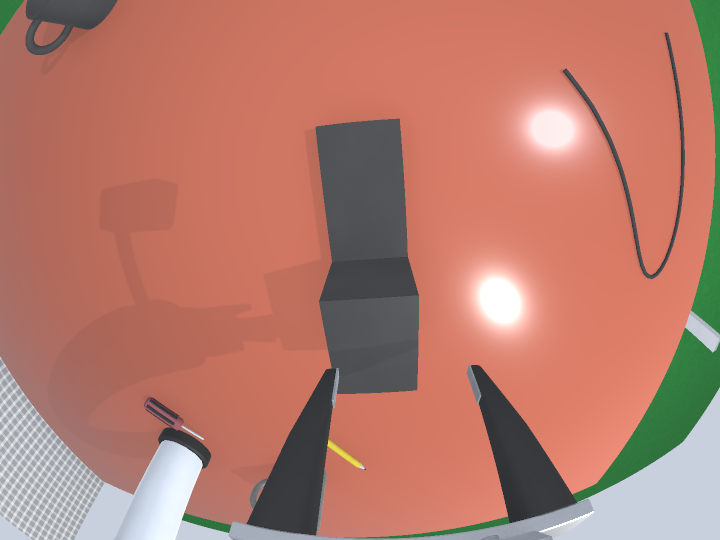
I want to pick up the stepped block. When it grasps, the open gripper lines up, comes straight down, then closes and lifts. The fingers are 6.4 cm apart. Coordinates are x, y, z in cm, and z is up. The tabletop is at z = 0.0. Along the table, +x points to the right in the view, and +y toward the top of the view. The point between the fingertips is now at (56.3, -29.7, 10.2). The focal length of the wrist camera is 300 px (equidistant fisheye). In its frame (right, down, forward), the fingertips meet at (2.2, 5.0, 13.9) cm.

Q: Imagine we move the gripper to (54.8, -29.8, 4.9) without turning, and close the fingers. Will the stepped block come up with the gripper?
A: Yes.

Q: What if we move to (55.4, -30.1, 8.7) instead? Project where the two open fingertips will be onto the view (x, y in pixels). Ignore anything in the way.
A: (323, 357) and (442, 356)

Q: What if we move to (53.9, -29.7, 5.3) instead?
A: (308, 316) and (410, 316)

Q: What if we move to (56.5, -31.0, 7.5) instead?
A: (346, 356) and (453, 354)

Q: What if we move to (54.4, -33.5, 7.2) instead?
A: (315, 381) and (414, 381)

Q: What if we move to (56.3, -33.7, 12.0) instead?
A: (339, 445) and (458, 442)

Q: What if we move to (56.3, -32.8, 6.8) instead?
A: (346, 370) and (444, 368)

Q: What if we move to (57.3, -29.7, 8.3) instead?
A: (359, 348) and (475, 345)
